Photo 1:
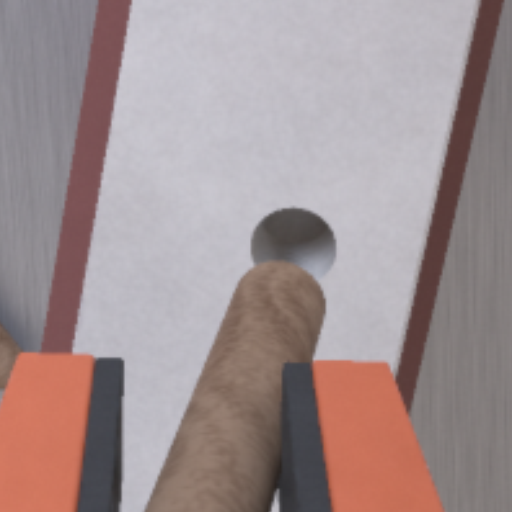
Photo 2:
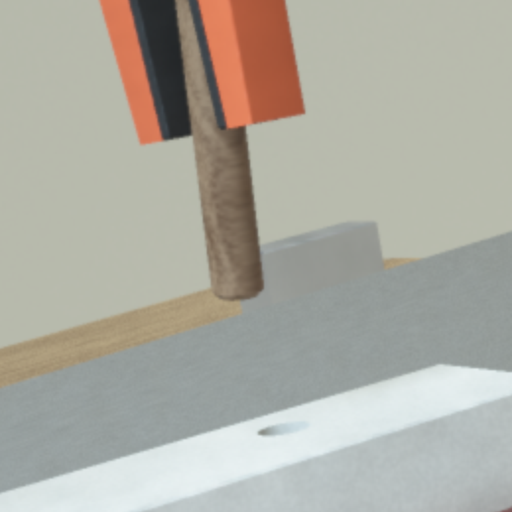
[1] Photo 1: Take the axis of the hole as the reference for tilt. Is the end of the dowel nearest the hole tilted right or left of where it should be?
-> right

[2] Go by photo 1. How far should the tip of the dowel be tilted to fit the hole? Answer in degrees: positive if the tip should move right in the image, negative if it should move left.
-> -6°

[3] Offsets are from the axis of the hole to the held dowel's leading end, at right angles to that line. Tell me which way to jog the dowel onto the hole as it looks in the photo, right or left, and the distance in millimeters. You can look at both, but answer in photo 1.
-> Right, 1 millimeter

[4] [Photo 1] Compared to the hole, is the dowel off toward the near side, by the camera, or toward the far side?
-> Toward the near side, 5 mm.
